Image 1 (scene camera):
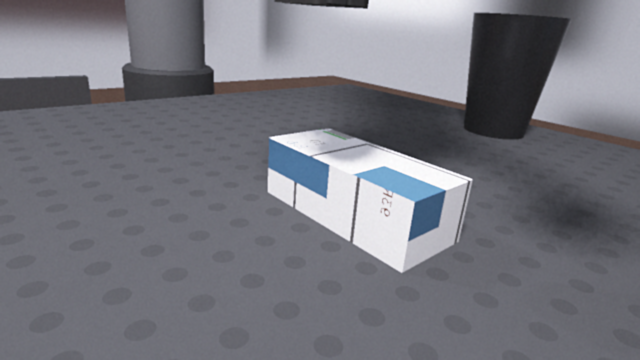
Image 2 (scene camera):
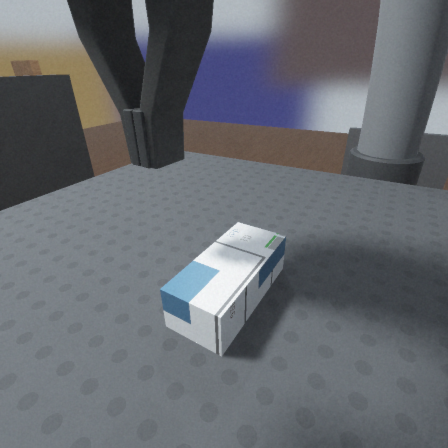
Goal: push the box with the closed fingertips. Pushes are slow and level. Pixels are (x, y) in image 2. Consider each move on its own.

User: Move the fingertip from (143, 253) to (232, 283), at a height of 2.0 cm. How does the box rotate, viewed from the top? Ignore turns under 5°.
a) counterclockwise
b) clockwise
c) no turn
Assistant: a

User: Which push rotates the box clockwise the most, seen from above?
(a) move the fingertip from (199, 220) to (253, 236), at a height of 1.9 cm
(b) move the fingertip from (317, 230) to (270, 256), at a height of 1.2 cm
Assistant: (a)

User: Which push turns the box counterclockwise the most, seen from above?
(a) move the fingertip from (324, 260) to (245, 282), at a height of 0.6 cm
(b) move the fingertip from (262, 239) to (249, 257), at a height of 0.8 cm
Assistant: (a)

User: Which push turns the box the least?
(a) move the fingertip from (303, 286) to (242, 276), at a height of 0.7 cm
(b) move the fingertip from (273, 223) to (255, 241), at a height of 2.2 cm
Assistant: (b)

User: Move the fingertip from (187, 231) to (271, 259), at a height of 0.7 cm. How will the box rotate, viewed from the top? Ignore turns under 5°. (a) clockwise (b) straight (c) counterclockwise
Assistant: a

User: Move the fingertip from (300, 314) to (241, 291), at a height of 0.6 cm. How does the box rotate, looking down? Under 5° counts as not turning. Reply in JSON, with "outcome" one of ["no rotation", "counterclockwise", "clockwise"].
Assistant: {"outcome": "no rotation"}

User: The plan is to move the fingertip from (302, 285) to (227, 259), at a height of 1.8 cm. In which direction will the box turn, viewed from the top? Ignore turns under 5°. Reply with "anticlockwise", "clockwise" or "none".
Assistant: anticlockwise

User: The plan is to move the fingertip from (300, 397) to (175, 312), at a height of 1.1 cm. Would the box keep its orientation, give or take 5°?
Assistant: No.

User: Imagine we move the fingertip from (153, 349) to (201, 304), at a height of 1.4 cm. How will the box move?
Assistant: It slides along with almost no turn.

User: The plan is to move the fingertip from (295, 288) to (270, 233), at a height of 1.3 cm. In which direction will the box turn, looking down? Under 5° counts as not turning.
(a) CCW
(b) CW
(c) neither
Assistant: a
